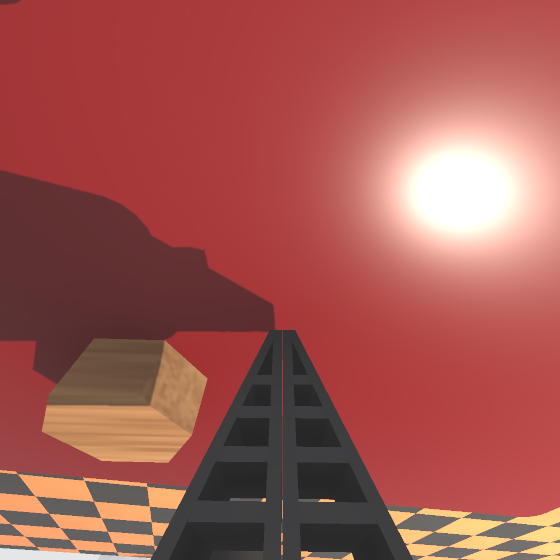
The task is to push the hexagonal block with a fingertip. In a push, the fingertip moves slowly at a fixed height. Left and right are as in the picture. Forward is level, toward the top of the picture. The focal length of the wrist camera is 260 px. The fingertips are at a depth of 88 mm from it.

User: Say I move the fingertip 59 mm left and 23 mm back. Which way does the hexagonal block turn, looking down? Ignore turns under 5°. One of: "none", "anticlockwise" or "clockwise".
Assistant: anticlockwise
